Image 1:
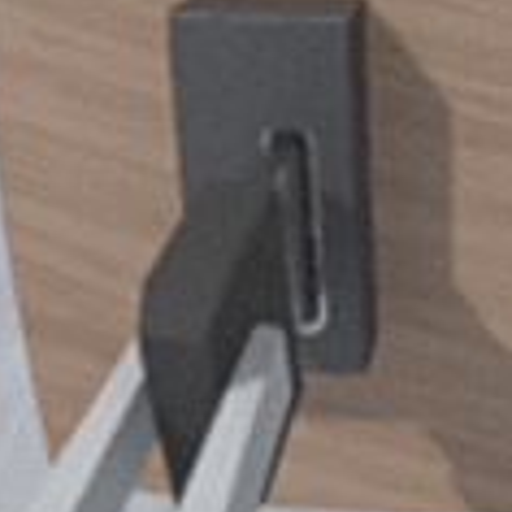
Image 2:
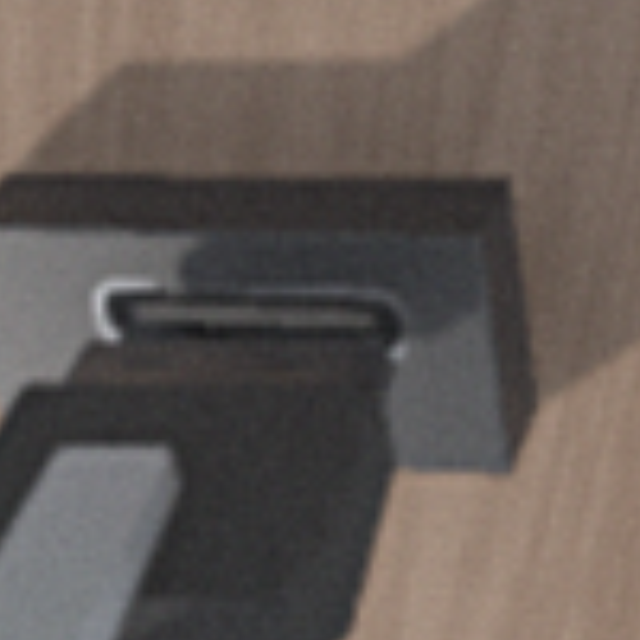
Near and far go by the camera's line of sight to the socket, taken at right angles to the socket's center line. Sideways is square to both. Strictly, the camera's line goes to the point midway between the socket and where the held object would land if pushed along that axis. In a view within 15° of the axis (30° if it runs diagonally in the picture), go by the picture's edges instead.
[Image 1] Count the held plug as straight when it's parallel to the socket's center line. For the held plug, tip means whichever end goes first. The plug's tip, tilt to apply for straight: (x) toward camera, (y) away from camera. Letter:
y

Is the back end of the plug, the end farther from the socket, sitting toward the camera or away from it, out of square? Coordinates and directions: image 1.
Away from it

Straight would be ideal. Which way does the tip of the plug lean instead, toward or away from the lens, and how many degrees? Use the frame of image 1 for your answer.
Toward the lens, 6.7°

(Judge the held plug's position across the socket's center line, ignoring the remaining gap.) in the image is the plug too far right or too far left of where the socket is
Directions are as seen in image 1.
too far left

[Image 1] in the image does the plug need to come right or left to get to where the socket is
right
